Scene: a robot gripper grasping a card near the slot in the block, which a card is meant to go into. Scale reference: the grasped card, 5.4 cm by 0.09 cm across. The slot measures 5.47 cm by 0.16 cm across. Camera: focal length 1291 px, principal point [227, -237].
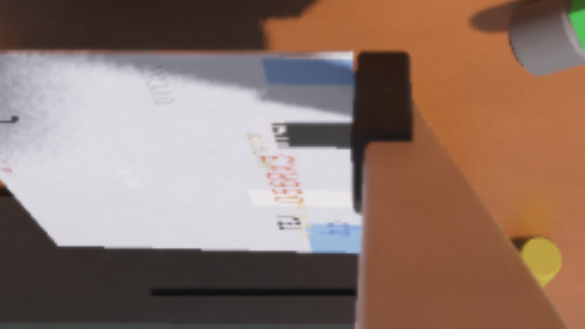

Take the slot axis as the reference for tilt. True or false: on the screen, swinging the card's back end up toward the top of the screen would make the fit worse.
True
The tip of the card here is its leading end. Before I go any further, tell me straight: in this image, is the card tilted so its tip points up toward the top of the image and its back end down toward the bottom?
No
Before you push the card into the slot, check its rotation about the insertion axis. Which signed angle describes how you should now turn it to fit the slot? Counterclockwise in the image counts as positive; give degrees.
+2°
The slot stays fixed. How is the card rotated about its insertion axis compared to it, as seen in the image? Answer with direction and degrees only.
clockwise 2 degrees
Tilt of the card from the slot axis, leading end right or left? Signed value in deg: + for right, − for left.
0
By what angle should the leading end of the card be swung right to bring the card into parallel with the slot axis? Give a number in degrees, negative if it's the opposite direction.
0
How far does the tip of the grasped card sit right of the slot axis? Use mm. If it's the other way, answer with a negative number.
-10
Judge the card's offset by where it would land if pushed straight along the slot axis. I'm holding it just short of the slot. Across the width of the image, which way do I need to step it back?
To the right.
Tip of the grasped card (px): [213, 246]
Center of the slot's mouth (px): [289, 292]
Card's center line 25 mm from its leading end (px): [192, 204]
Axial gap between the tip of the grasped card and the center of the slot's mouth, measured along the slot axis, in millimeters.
Unclear from nearly end-on: roughly 16 to 45 mm. A look from the side would settle it.
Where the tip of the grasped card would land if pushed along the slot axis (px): [238, 291]
